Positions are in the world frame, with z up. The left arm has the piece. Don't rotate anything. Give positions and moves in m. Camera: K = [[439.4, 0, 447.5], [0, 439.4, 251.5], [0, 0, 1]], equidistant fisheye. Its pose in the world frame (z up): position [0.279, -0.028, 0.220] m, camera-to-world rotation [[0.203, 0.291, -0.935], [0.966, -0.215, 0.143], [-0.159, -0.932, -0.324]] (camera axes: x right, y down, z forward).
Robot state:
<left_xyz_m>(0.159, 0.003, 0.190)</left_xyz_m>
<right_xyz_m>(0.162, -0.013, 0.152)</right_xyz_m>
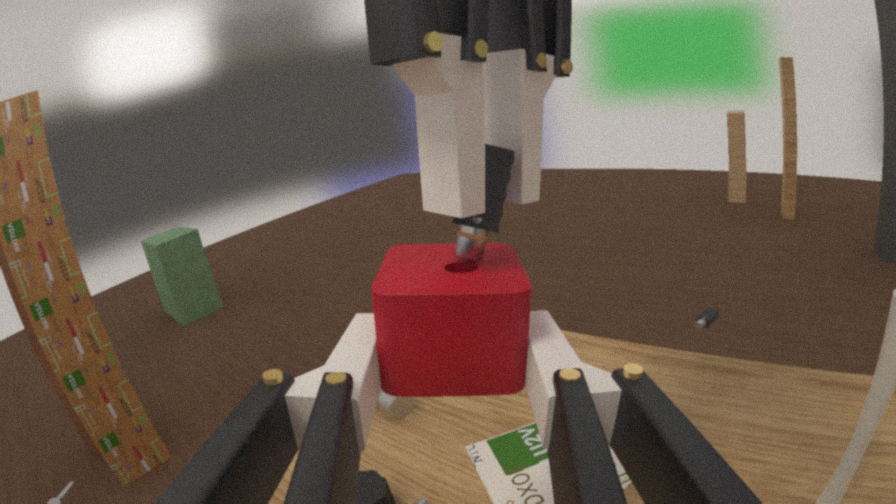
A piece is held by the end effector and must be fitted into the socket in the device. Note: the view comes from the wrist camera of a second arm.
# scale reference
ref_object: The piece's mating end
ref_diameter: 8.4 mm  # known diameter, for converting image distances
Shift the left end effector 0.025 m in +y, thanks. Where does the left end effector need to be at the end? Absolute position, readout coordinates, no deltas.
(0.159, 0.028, 0.190)
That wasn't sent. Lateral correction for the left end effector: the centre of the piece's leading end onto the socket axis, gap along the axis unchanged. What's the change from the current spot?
(0.004, -0.003, 0.000)
